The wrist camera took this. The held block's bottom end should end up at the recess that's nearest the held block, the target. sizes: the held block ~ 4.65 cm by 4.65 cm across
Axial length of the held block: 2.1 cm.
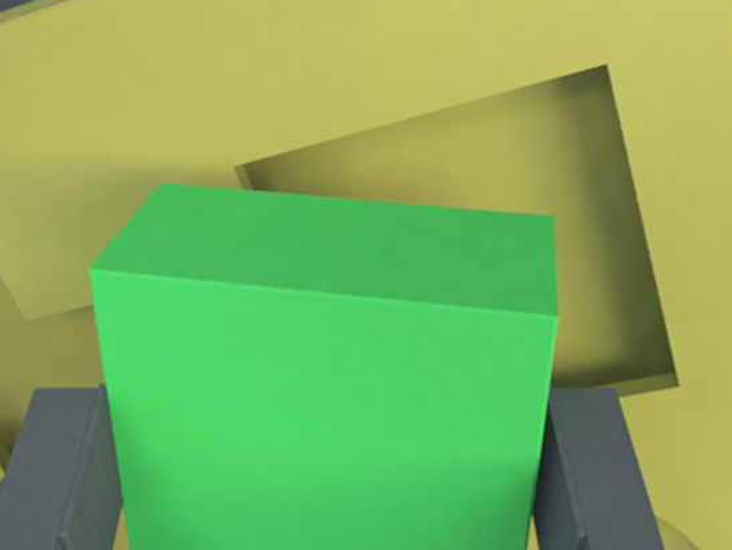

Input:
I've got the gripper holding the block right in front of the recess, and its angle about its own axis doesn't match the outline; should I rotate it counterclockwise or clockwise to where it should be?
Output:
Rotate it 19° counterclockwise.
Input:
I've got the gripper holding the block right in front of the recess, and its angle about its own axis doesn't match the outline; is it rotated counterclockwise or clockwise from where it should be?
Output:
It's rotated 19° clockwise from where it should be.
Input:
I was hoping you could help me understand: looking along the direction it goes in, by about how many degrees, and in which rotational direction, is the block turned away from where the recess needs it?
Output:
19° clockwise
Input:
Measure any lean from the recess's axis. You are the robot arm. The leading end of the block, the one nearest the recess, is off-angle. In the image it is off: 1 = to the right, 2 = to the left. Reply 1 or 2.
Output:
1
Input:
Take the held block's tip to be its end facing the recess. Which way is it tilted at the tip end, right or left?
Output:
right
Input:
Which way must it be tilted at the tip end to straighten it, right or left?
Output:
left
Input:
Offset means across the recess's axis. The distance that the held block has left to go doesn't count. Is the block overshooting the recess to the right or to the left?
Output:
left
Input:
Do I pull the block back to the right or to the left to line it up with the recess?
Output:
right
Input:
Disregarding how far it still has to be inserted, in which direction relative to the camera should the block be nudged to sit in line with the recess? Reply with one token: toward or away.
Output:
toward
